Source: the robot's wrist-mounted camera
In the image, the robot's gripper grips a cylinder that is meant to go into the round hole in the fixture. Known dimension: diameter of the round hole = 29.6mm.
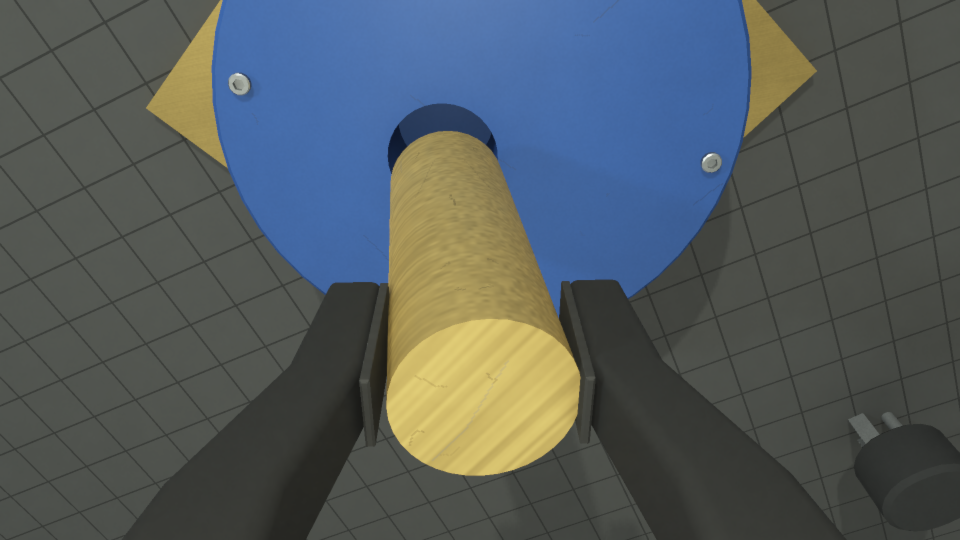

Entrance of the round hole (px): [442, 158]
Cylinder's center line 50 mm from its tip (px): [463, 279]
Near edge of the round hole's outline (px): [446, 103]
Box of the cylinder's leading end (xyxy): [390, 131, 502, 236]
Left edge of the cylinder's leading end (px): [390, 183]
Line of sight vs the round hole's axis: 19 degrees
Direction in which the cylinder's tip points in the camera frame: [-0.11, -0.47, 0.88]
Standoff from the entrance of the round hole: 11 mm
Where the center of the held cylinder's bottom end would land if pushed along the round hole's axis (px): [448, 170]
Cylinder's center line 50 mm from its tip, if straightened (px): [441, 280]

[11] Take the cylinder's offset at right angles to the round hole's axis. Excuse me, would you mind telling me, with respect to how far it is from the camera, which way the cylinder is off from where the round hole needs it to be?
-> Too far from the camera

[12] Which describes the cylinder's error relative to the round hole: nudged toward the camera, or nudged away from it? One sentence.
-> It's nudged away from the camera.

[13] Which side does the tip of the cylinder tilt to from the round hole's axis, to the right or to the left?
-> Left

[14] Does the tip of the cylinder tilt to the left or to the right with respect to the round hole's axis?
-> Left
